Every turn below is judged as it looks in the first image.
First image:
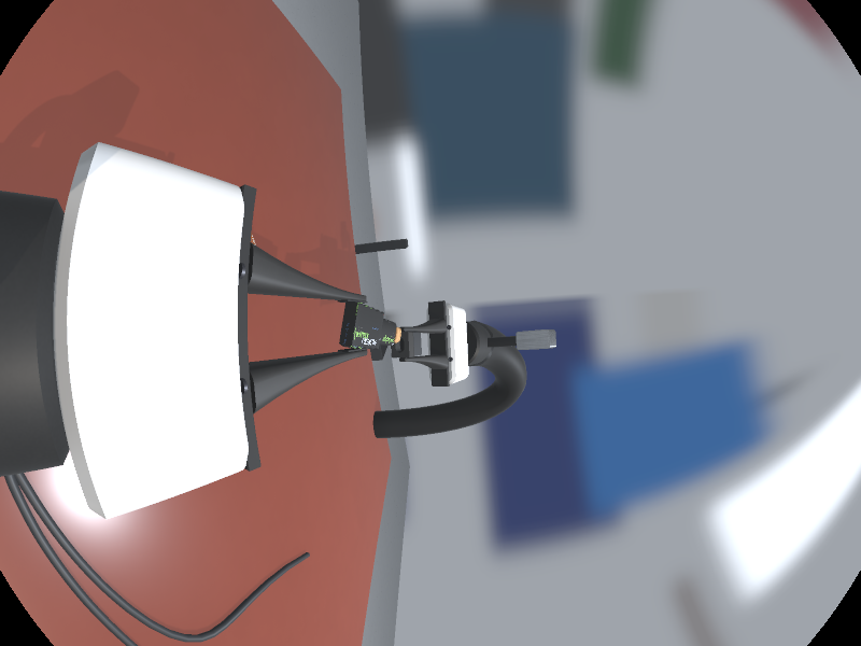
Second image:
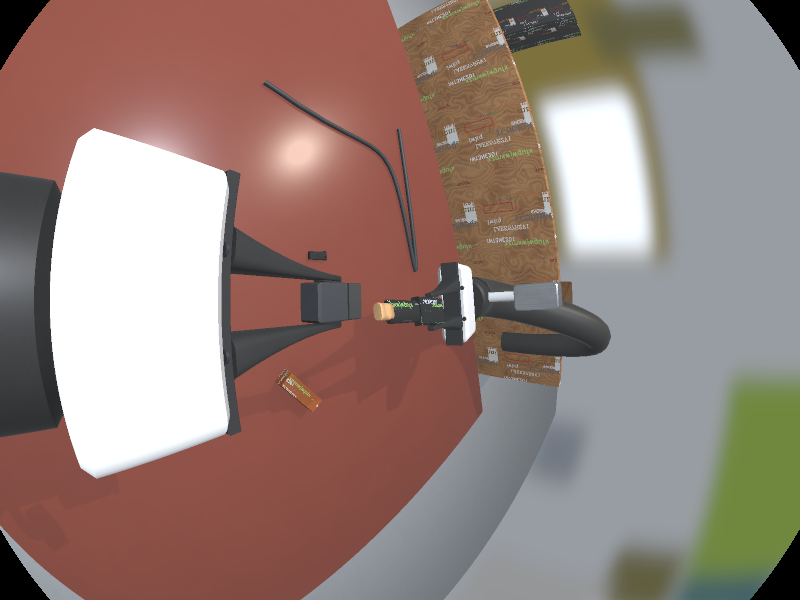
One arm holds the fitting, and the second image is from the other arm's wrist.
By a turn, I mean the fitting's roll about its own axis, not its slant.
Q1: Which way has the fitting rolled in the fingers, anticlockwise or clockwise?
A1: clockwise
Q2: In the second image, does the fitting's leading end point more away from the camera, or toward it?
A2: toward
